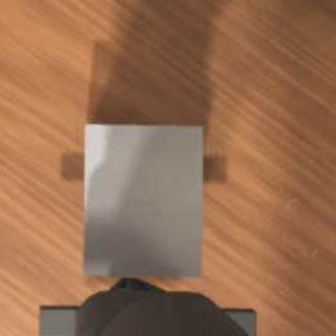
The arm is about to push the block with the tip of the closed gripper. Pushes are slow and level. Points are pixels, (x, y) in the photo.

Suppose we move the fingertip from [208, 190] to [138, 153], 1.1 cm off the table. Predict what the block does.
It slides, and turns counterclockwise by about 40° (seen from above).
